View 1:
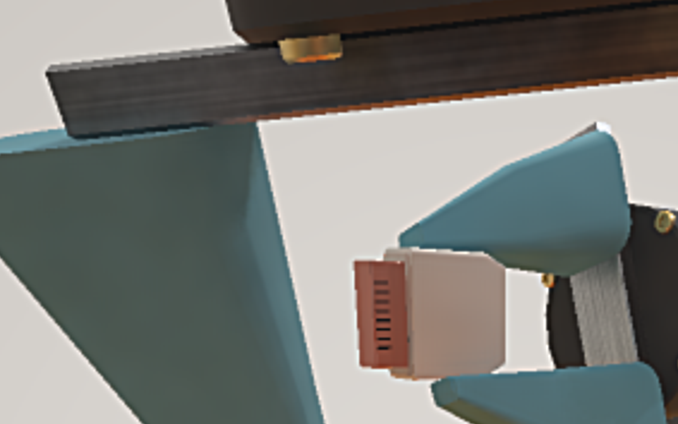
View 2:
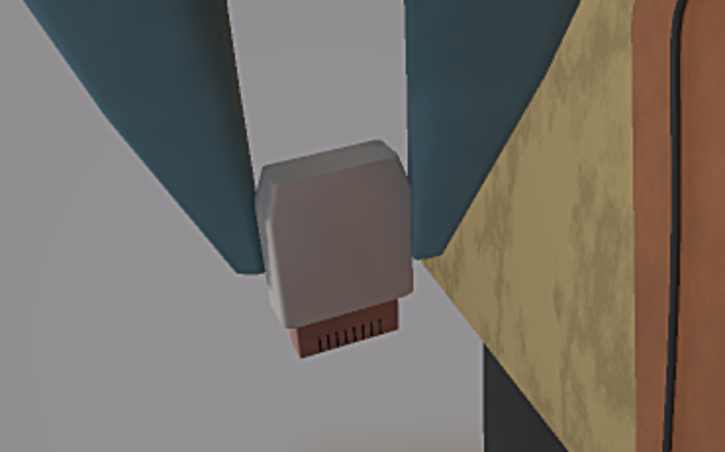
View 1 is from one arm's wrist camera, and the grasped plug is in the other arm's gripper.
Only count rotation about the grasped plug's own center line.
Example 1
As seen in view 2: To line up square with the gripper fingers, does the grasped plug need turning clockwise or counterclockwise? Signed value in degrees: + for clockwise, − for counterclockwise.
+18.4
